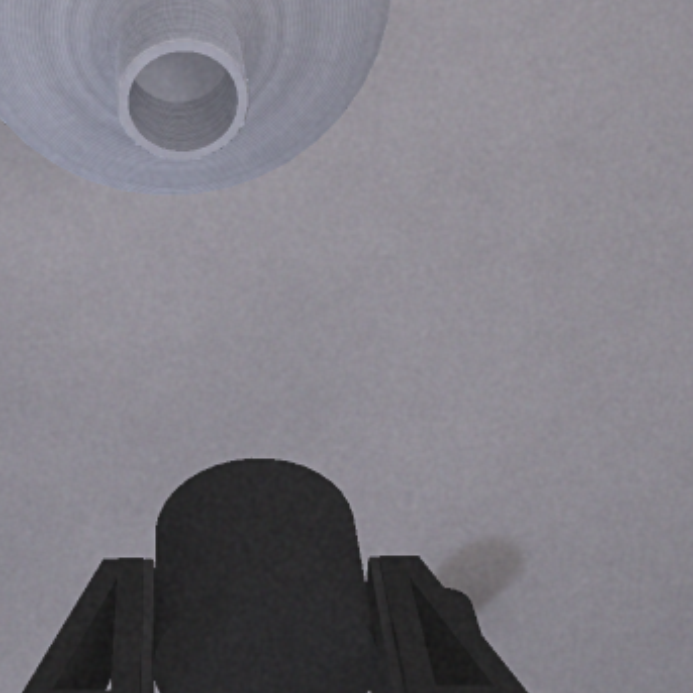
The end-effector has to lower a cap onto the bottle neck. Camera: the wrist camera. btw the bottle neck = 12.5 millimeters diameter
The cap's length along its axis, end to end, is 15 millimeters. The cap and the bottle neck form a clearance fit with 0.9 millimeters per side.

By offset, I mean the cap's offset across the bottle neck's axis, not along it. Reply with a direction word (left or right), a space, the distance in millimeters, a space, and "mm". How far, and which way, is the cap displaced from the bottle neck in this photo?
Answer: right 1.9 mm

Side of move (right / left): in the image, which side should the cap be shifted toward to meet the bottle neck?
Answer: Left

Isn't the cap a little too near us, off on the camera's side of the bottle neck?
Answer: No

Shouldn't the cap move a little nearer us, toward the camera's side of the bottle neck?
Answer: Yes

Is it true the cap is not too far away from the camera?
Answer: No

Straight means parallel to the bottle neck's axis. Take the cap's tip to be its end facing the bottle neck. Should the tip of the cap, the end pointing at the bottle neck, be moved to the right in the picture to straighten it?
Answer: No

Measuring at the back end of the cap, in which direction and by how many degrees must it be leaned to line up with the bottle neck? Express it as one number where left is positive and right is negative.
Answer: -2°
